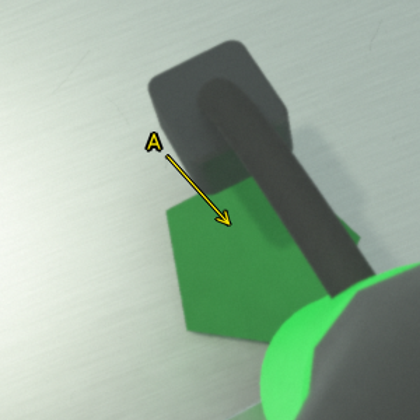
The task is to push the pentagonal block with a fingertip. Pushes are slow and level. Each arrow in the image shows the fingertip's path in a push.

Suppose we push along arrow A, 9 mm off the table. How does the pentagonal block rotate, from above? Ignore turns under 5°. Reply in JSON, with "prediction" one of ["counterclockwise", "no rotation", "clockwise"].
{"prediction": "no rotation"}
